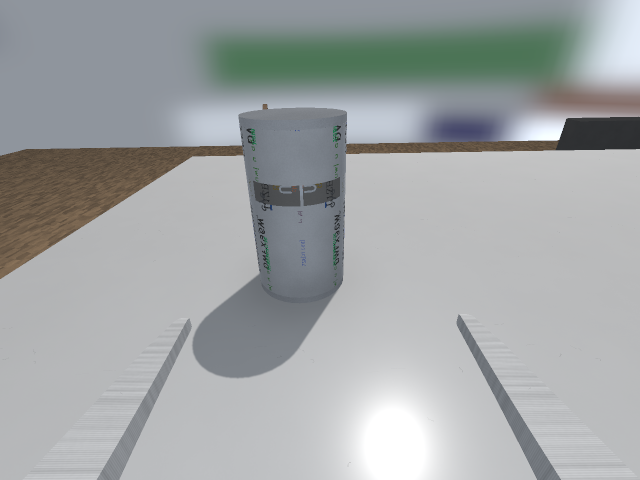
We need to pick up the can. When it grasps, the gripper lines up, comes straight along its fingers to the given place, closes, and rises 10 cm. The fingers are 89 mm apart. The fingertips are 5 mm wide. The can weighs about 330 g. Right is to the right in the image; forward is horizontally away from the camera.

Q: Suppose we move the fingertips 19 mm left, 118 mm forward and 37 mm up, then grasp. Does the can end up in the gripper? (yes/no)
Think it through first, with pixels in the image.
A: Open fingertips: [218, 140] and [363, 138]
Their height above the table: 108 mm
Way in: clear.
The fingers overlap it by 26 mm from their tips.
Width at the pads: 63 mm
Once gripped, the pads press on it about 15° from head-on.
Weight: about 330 g
Center of mass: [298, 205]
The pads can hold that.
Answer: yes
